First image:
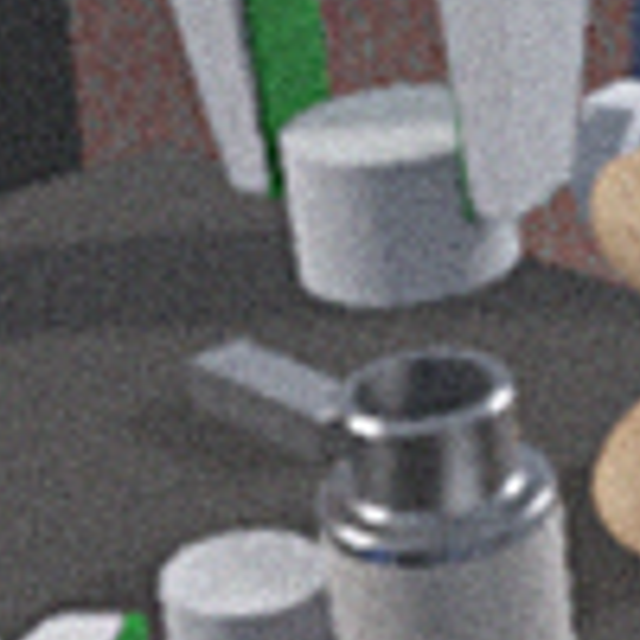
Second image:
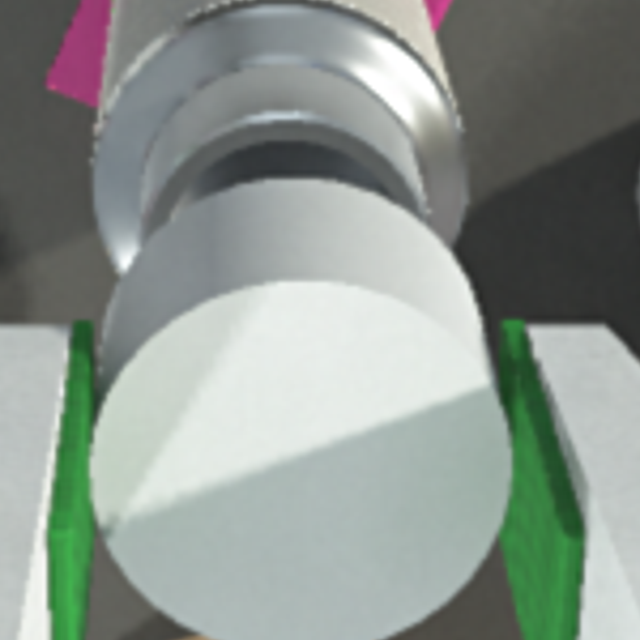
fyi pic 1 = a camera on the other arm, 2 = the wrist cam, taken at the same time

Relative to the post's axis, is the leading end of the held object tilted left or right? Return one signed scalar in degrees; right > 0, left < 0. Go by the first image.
0
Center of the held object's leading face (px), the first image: (409, 260)
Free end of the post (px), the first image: (422, 388)
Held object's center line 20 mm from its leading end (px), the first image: (394, 132)
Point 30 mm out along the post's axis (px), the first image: (399, 202)
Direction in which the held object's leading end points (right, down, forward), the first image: [0.07, 0.82, 0.58]
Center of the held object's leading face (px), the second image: (291, 355)
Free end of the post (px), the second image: (285, 254)
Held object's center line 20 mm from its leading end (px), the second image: (300, 466)
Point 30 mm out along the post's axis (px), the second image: (296, 397)
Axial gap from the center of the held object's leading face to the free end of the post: 20.6 mm
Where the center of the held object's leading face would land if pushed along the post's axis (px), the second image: (283, 261)
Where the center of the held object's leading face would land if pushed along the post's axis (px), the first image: (425, 386)
